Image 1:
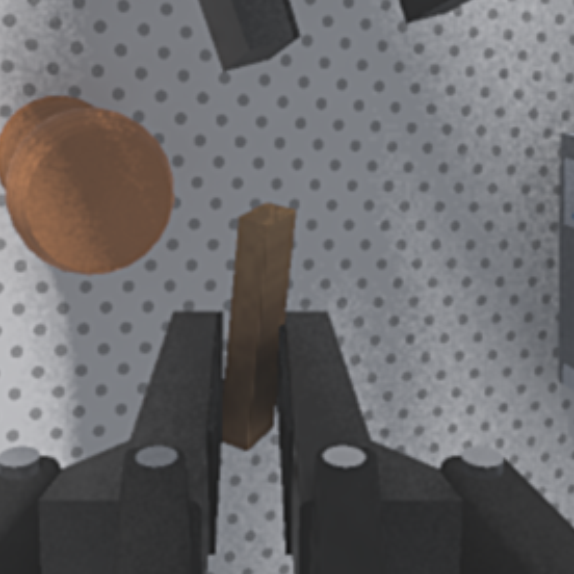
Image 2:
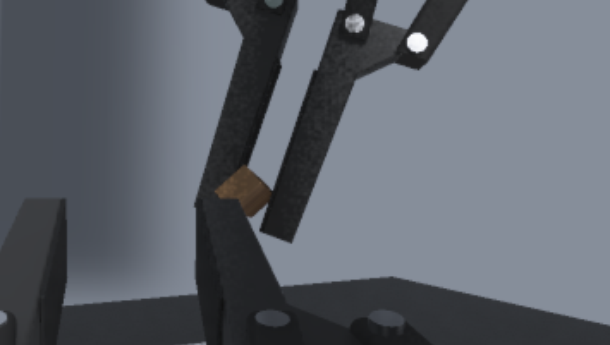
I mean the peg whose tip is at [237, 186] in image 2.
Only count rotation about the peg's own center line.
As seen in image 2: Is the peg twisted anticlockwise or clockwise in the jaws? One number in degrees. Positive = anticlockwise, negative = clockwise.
-29
